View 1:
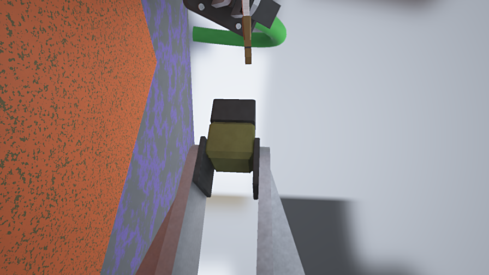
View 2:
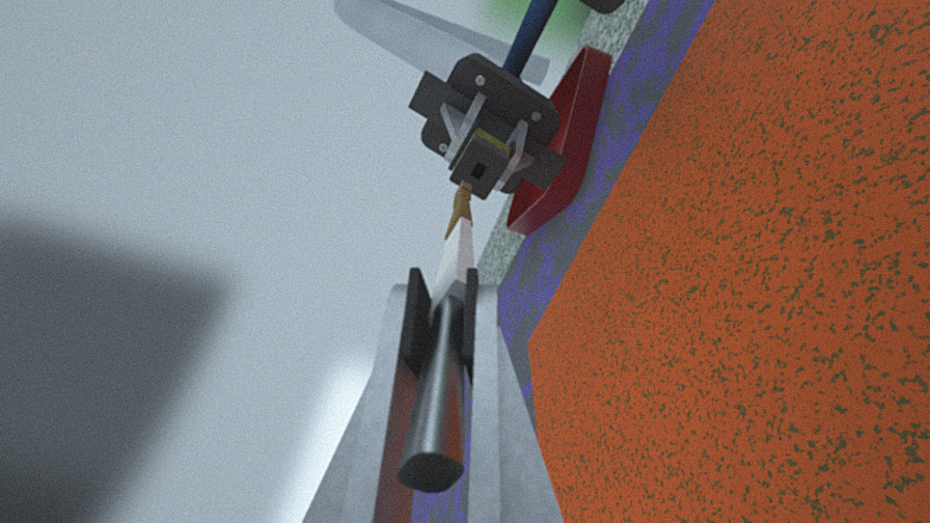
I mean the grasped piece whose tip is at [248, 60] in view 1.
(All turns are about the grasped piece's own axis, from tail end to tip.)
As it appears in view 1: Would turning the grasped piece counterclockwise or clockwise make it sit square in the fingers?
clockwise

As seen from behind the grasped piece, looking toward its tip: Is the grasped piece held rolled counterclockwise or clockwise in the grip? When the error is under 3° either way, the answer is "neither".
clockwise

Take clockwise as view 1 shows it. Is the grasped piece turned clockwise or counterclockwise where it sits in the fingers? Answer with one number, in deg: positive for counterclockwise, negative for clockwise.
31

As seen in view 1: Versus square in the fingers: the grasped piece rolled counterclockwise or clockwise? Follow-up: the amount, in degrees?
counterclockwise, 31°

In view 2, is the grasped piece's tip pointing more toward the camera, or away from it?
away
